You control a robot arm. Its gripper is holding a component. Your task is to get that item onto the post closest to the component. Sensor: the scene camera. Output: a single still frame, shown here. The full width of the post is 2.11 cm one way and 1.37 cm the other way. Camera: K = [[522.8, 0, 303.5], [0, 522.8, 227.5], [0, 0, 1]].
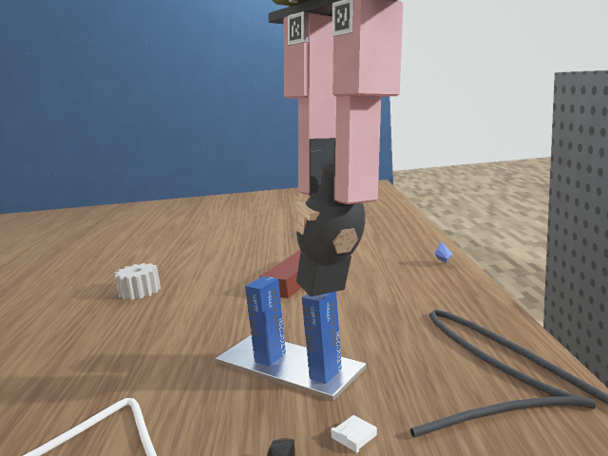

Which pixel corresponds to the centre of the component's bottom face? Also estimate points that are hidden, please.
x=320, y=285
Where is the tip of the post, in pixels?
x=319, y=293
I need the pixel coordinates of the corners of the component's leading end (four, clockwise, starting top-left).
x=295, y=281, x=329, y=274, x=345, y=289, x=310, y=297
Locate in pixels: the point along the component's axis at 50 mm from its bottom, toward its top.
x=333, y=215
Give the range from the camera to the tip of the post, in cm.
35.0 cm
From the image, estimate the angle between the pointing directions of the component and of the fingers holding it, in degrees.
15.5 degrees
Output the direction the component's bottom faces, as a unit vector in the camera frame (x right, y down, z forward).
[-0.14, 0.89, 0.43]
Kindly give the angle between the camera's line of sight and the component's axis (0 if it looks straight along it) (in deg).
58.6 degrees
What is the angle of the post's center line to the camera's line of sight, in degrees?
67.1 degrees
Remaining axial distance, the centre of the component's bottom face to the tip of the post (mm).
8 mm
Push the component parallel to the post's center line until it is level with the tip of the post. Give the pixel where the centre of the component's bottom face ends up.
x=321, y=297
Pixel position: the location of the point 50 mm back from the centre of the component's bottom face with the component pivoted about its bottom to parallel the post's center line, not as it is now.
x=314, y=210
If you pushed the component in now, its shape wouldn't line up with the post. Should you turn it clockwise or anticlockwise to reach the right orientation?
Turn it anticlockwise.
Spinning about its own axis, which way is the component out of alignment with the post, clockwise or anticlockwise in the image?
It's out clockwise.
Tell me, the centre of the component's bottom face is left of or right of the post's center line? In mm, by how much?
right, 1 mm
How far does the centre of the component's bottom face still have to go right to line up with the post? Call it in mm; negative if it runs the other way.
-1
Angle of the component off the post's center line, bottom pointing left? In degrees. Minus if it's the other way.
12.7
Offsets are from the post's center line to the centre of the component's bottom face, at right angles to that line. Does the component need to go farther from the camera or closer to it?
Farther from the camera, by 8 mm.
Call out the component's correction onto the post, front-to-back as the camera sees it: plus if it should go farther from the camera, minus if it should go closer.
+8 mm
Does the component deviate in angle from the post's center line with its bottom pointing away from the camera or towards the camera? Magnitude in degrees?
away, 10.3 degrees
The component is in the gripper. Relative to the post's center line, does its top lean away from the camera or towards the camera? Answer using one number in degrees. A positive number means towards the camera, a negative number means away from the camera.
10.3
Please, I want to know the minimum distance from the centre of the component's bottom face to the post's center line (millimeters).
8 mm
